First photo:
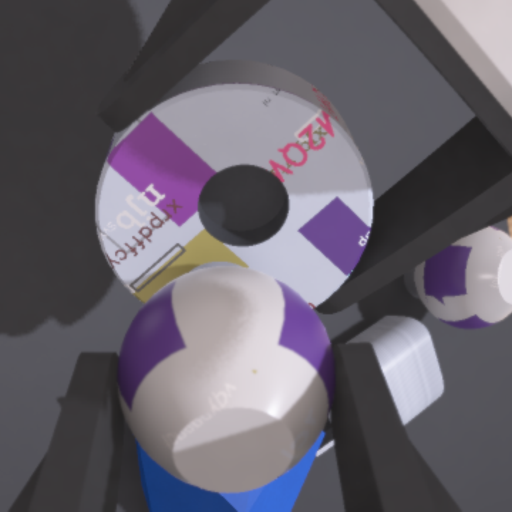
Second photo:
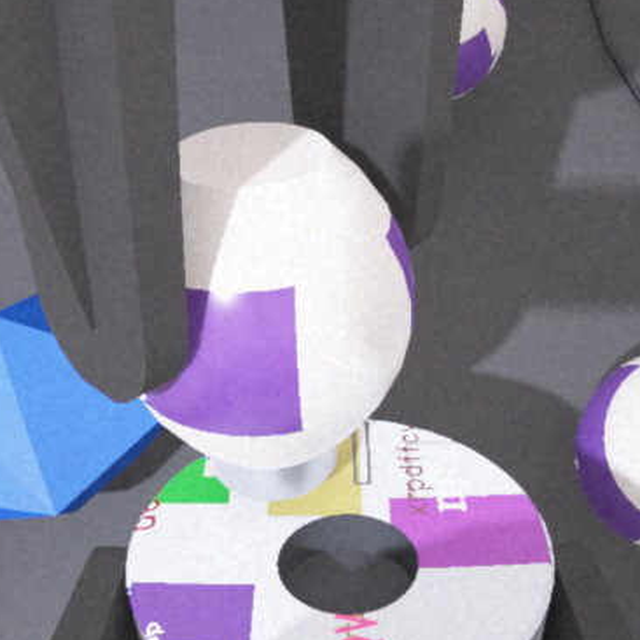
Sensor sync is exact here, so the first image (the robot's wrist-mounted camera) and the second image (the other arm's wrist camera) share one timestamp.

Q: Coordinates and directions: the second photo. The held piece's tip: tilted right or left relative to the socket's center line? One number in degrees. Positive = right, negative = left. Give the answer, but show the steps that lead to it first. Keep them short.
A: Tip at (274, 459)
30 mm back along its center line: (255, 247)
If it were straight, that would be at (261, 242)
The difference has a component of 5.1 px left
At about 9.32 px/mm, that's 5.1 / 9.32 = 0.5 mm
Its back end leans asin(0.5 / 30) = 1° that way, so its tip points right
Answer: 1
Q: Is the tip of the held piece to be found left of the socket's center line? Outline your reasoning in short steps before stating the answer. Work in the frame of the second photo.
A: Tip at (274, 459), socket at (347, 561)
Gap along the axis ≈ 2.9 mm
Pushed straight in, it lands at (275, 476)
Its miss has a component of 68.7 px left
Scale that way ≈ 8.33 px/mm
Offset = 68.7 / 8.33 = 8.2 mm
Answer: yes
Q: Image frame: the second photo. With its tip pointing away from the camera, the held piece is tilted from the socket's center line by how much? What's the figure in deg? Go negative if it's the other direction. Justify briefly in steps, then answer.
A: Tip at (274, 459)
30 mm back along its center line: (255, 247)
If it were straight, that would be at (261, 242)
The difference has a component of 5.3 px toward the camera
At about 4.15 px/mm, that's 5.3 / 4.15 = 1.3 mm
Its back end leans asin(1.3 / 30) = 2° that way, so its tip points away from the camera
Answer: 2
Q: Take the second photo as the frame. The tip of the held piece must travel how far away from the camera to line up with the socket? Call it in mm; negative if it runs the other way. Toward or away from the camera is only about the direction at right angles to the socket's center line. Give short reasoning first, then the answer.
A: The second photo: tip at (274, 459), socket at (347, 561)
The first photo: tip at (218, 296), socket at (243, 206)
Let g be the gap along the axis, d the offset away from the second photo's camera, and s the offset to the right in the second photo
s ≈ -8.2 mm
In the second photo it looks 12.8 mm out along the axis: 0.7 g + 0.72 d + 0.04 s = 12.8
In the first photo it looks -6.2 mm across the axis (right is positive): -0.75 d - 0.66 s = -6.2
Solving: g = 2.8 mm, d = 15.5 mm
Answer: -15.5
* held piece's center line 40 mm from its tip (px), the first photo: (233, 447)
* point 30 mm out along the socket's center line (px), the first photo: (252, 301)
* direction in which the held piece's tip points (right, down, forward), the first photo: [-0.02, -0.33, 0.94]
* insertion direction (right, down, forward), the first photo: [0.03, -0.35, 0.94]
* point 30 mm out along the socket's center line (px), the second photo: (346, 338)
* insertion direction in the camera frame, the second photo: [0.03, 0.87, 0.49]
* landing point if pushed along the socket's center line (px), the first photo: (218, 288)
